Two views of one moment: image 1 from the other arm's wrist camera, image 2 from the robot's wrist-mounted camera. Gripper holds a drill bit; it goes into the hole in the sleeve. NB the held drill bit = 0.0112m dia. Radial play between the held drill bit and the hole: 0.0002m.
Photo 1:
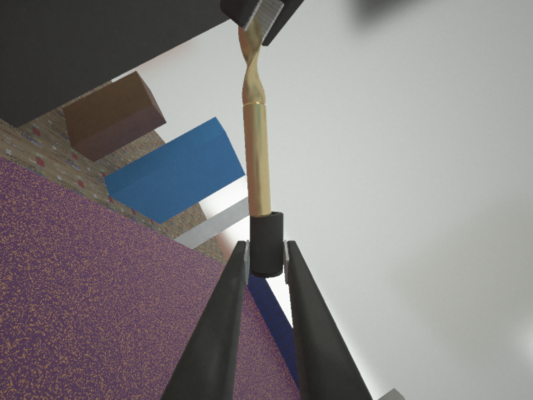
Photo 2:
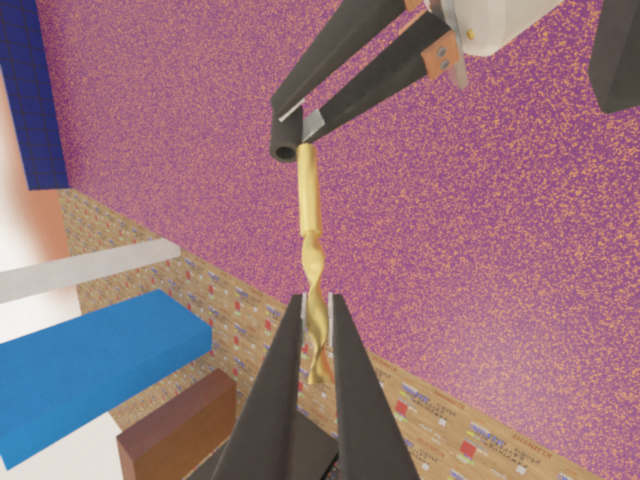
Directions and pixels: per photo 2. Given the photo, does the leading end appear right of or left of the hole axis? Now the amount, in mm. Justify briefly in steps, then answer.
Leading end at (306, 148), hole at (285, 153)
Gap along the axis ≈ 0.5 mm
Pushed straight in, it lands at (306, 148)
Its miss has a component of 20.5 px right
Scale that way ≈ 1.75 px/mm
Offset = 20.5 / 1.75 = 11.7 mm
Answer: right, 11.7 mm
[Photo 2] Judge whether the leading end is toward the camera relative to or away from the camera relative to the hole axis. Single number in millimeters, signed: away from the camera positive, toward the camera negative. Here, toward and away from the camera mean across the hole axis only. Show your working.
Photo 2: leading end at (306, 148), hole at (285, 153)
Photo 1: leading end at (260, 215), hole at (266, 213)
Let g be the gap along the axis, d the offset away from photo 2's camera, and s the offset to the right in photo 2
s ≈ 11.7 mm
In photo 2 it looks -3.5 mm out along the axis: 0.78 g + 0.63 d - 0.03 s = -3.5
In photo 1 it looks -3.1 mm across the axis (right is positive): -0.77 d - 0.64 s = -3.1
Solving: g = 0.6 mm, d = -5.7 mm
Answer: -5.7
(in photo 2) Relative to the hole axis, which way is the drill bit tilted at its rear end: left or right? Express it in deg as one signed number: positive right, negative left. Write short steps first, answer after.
Leading end at (306, 148)
50 mm back along its center line: (311, 229)
If it were straight, that would be at (304, 229)
The difference has a component of 7.3 px right
At about 2.0 px/mm, that's 7.3 / 2.0 = 3.6 mm
Its rear end leans asin(3.6 / 50) = 4° that way, so its leading end points left
Answer: 4
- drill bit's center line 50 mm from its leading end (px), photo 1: (254, 112)
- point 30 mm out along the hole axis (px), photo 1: (266, 158)
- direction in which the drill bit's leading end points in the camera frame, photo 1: [0.05, 0.99, 0.13]
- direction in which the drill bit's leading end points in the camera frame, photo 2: [-0.07, -0.93, 0.37]
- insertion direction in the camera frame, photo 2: [0.00, -0.93, 0.38]
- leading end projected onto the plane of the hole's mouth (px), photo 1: (260, 216)
